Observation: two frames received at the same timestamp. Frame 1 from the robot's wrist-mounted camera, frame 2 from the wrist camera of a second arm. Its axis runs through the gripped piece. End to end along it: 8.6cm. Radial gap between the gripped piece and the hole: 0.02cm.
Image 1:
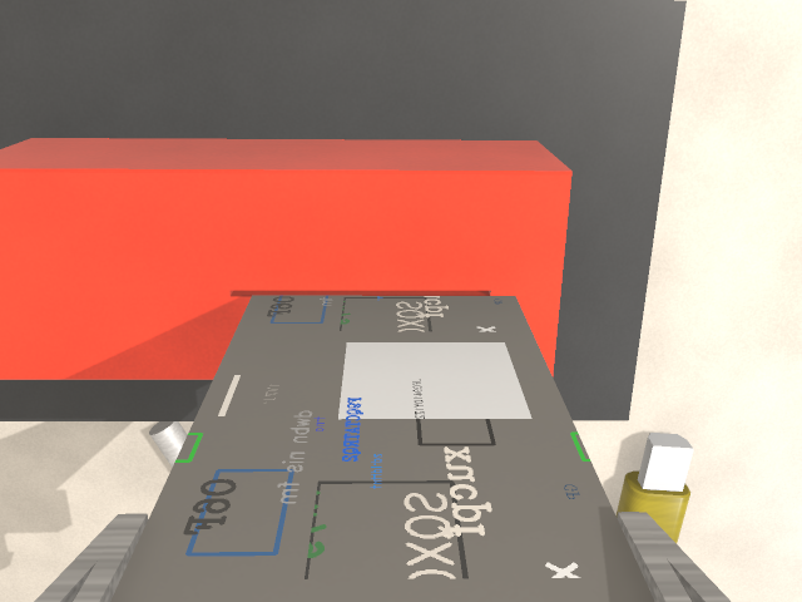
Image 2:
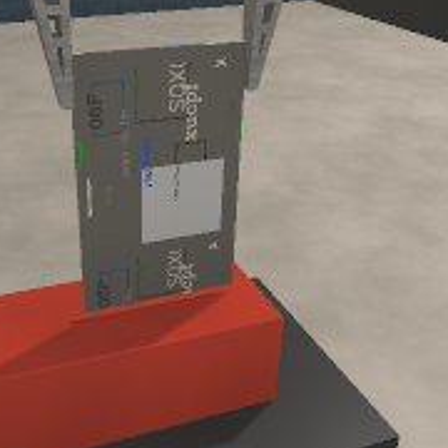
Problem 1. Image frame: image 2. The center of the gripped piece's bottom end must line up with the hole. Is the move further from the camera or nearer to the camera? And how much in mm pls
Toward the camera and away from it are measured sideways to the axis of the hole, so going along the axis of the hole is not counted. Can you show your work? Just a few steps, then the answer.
Image 2: tip at (160, 297), hole at (147, 307)
Image 1: tip at (384, 297), hole at (360, 293)
Let g be the gap along the axis, d the offset away from image 2's camera, and s the offset to the right in image 2
s ≈ 4.5 mm
In image 2 it looks 3.5 mm out along the axis: 0.82 g + 0.57 d - 0.01 s = 3.5
In image 1 it looks 0.4 mm out along the axis: 0.36 g - 0.91 d + 0.23 s = 0.4
Solving: g = 3.0 mm, d = 1.9 mm
So: Nearer, 1.9 mm

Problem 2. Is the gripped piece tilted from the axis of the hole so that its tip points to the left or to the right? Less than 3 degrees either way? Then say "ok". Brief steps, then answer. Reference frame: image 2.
Tip at (160, 297)
50 mm back along its center line: (161, 163)
If it were straight, that would be at (161, 163)
The difference has a component of 0.0 px to the right
At about 3.21 px/mm, that's 0.0 / 3.21 = 0.0 mm
Its tail end leans asin(0.0 / 50) = 0° that way
So: ok

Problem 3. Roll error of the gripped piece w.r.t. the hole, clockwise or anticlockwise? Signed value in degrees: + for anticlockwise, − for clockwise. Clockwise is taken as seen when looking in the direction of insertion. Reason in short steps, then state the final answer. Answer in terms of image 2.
Across its tip, its midline runs from (88, 311) to (227, 283)
Matched to the hole, that would run from (88, 311) to (227, 283)
So it's rolled about 0°
So: 0

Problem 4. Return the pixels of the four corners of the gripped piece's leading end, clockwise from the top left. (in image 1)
(259, 295), (508, 295), (508, 299), (259, 299)

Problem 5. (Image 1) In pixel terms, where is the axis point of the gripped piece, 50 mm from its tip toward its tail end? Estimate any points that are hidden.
(384, 424)

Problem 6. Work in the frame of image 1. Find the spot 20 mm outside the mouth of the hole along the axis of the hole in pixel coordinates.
(357, 332)

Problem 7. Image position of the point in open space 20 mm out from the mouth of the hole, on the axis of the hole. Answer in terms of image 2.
(147, 257)

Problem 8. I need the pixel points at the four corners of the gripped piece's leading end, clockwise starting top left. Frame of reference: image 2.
(88, 311), (227, 283), (228, 284), (88, 312)

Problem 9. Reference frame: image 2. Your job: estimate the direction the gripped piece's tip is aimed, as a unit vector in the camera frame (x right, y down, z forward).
[-0.02, 0.87, 0.49]

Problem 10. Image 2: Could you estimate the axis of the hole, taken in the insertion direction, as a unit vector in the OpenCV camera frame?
[-0.02, 0.87, 0.49]

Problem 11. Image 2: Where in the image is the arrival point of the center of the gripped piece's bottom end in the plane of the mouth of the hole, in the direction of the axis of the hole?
(160, 304)

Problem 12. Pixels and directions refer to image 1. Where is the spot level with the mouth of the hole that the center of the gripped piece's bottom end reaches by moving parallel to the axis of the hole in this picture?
(384, 292)

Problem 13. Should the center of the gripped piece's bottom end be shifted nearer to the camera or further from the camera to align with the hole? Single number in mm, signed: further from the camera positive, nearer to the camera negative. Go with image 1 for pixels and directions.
0.5

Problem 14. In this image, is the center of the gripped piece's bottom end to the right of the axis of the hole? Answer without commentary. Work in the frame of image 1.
Yes

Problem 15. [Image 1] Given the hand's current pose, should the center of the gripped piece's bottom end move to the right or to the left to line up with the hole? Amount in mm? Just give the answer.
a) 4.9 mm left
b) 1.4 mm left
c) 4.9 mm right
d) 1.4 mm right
a
